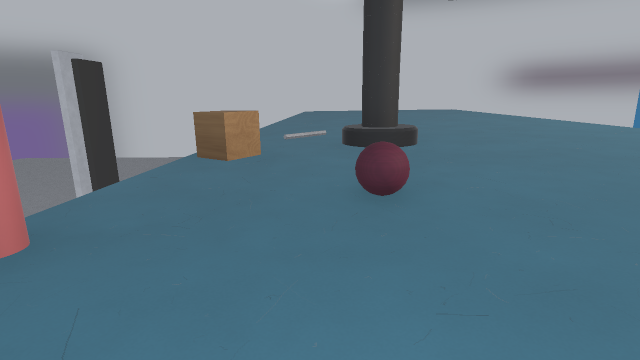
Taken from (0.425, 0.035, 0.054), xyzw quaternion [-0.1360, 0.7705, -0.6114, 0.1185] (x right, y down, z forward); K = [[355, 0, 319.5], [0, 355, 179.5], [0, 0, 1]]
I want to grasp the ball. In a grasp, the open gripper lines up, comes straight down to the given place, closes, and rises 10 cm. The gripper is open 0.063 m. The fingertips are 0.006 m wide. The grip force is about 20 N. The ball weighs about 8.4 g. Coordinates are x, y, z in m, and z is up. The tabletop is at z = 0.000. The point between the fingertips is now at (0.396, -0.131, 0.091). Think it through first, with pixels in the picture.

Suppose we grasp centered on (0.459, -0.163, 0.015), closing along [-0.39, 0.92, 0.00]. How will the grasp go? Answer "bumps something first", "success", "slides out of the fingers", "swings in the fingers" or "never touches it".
Open fingertips: (377, 157) and (403, 179)
Their height above the table: 0.015 m
Way in: clear.
The fingers overlap it by 0.015 m from their tips.
Width at the pads: 0.029 m
Once gripped, the pads press on it about 10° from head-on.
Weight: about 8.4 g
Center of mass: (382, 168), 0.004 m horizontally from the middle of where it's gripped
The pads can hold that.
Answer: success
